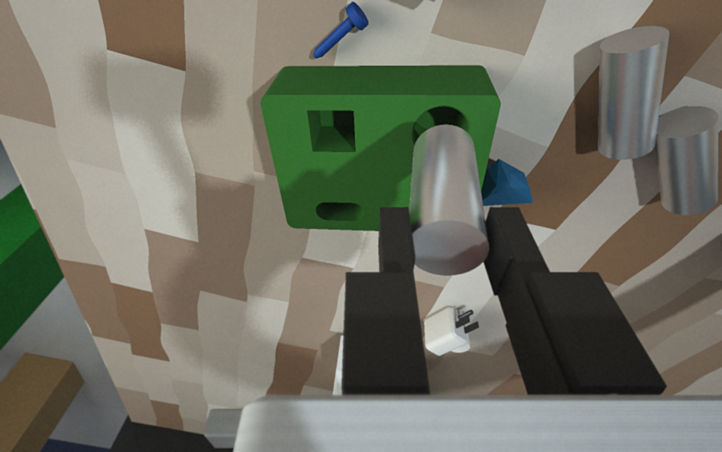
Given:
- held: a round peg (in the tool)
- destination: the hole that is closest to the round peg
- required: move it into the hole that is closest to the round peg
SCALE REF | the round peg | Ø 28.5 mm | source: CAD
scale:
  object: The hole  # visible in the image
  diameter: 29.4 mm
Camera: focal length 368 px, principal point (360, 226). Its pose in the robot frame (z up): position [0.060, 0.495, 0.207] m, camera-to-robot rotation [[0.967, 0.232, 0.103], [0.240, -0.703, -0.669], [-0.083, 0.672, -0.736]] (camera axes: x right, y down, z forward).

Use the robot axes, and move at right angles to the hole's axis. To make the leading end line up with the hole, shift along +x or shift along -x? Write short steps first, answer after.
Move right ≈ 0.0 mm, along [0.87, 0.50, 0.00]
Move to the far side ≈ 4.8 mm, along [0.50, -0.87, 0.00]
x: 0.0 × 0.87 + 4.8 × 0.5 = 2.4 mm
So: +x
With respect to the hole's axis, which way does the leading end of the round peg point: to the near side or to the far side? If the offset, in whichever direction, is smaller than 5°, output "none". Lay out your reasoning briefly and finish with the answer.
Leading end at (443, 151)
50 mm back along its center line: (445, 222)
If it were straight, that would be at (454, 221)
The difference has a component of 0.6 px to the far side
At about 1.95 px/mm, that's 0.6 / 1.95 = 0.3 mm
Its rear end leans asin(0.3 / 50) = 0° that way
So: none
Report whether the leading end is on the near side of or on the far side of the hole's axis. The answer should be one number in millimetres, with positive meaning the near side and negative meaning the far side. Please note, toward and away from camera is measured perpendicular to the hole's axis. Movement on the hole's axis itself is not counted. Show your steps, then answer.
Leading end at (443, 151), hole at (440, 133)
Gap along the axis ≈ 27.1 mm
Pushed straight in, it lands at (439, 125)
Its miss has a component of 8.0 px to the near side
Scale that way ≈ 1.68 px/mm
Offset = 8.0 / 1.68 = 4.8 mm
So: +4.8
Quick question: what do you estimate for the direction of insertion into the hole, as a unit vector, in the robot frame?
[0.00, 0.00, -1.00]
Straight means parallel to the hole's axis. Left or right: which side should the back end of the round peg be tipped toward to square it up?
Right
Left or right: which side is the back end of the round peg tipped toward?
Left
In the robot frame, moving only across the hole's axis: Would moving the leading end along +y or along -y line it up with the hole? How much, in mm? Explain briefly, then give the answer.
Move right ≈ 0.0 mm, along [0.87, 0.50, 0.00]
Move to the far side ≈ 4.8 mm, along [0.50, -0.87, 0.00]
y: 0.0 × 0.5 + 4.8 × -0.87 = -4.2 mm
So: 4.2 mm -y
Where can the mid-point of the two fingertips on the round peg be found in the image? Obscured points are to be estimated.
(444, 226)
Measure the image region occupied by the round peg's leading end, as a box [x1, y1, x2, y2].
[413, 124, 474, 176]
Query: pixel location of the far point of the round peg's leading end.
(447, 175)
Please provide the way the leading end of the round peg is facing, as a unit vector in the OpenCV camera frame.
[0.14, -0.68, 0.72]
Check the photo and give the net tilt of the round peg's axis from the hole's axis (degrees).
4
